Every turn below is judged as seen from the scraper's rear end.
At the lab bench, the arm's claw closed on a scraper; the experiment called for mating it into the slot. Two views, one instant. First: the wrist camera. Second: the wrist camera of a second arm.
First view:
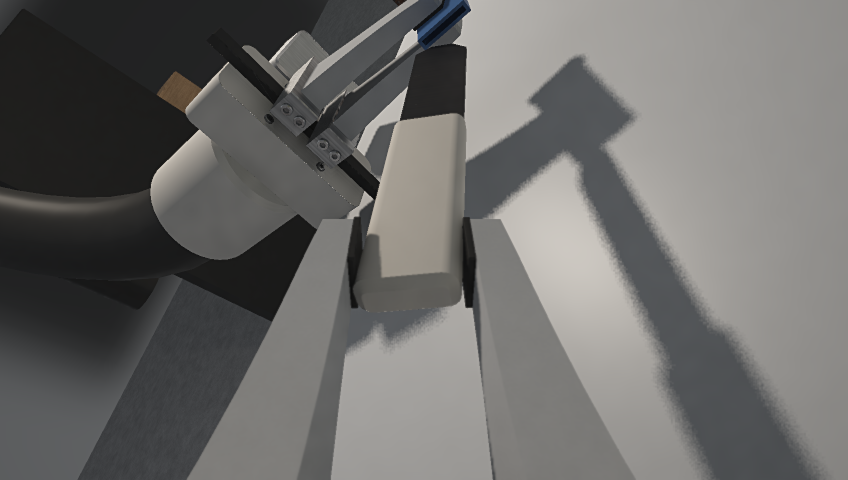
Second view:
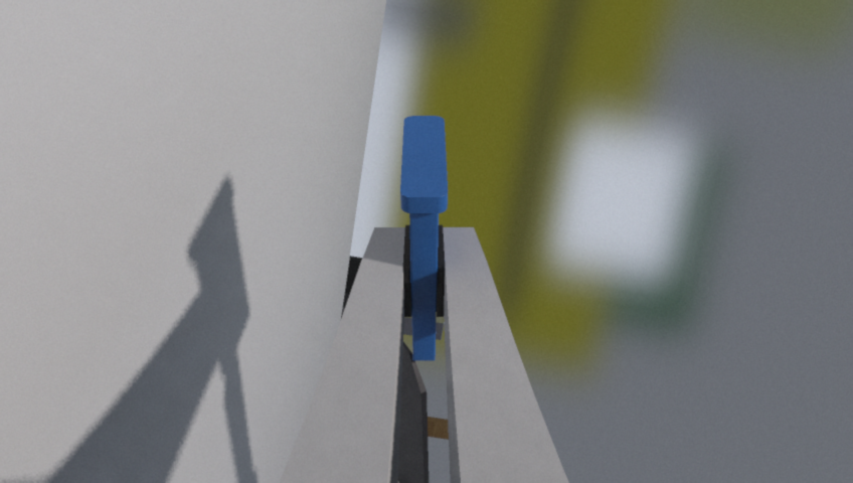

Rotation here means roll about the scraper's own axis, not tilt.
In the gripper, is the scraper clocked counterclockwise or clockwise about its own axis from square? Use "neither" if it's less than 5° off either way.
Counterclockwise
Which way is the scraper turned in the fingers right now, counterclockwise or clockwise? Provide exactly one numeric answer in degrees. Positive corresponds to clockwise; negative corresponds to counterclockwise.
-11
